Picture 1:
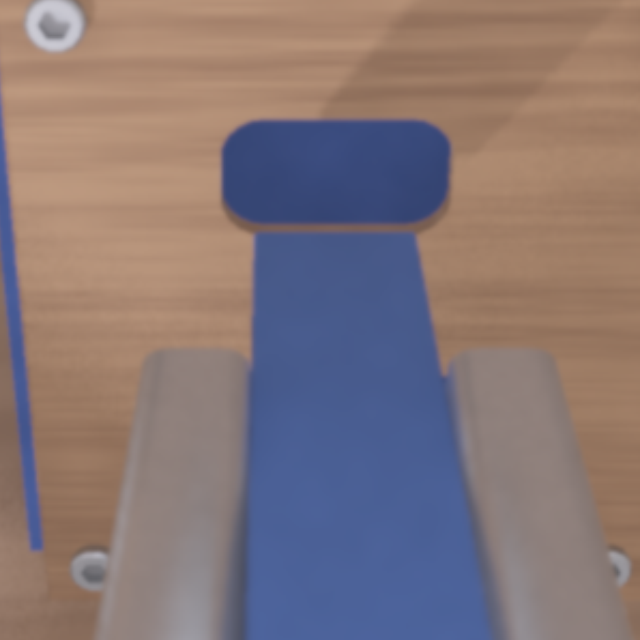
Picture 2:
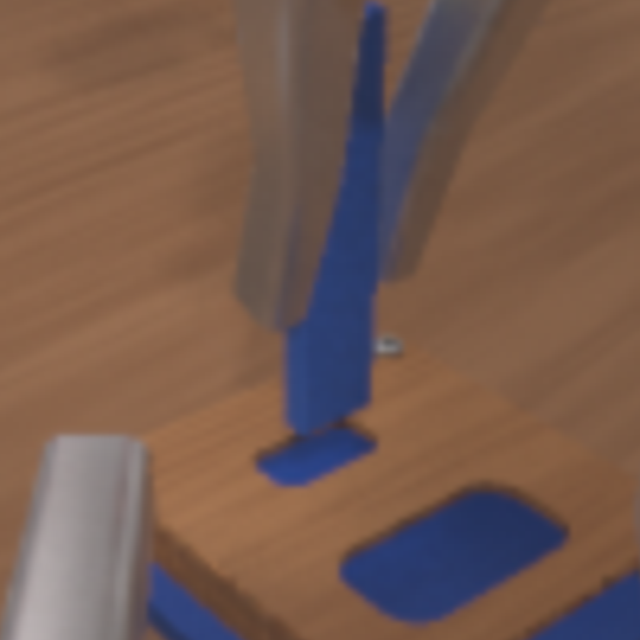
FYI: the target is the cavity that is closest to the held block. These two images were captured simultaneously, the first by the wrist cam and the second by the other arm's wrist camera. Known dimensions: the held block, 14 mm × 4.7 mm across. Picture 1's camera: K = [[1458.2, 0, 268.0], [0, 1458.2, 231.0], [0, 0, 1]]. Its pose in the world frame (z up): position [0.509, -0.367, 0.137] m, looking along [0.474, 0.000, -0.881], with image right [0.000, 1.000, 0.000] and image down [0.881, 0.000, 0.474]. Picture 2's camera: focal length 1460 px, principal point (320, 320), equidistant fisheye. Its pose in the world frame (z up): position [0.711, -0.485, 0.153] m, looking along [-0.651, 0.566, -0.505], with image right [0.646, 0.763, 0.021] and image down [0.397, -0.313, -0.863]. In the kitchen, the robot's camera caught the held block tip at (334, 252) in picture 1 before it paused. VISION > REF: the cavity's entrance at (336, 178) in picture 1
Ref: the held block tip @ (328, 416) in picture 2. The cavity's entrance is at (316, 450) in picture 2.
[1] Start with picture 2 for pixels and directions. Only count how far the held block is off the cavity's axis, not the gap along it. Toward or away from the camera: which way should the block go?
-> Away from the camera
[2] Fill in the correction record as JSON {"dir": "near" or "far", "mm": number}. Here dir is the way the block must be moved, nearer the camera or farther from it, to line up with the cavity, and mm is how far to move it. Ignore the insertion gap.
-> {"dir": "far", "mm": 2.6}
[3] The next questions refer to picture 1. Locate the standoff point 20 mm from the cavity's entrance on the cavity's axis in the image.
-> (346, 290)
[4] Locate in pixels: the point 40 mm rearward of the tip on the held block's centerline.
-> (359, 560)
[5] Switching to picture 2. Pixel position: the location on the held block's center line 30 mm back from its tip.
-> (332, 244)
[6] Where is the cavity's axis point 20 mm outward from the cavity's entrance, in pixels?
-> (319, 343)
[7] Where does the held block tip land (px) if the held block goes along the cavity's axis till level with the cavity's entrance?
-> (327, 460)
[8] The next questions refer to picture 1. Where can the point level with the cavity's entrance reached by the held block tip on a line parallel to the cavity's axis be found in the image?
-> (330, 208)
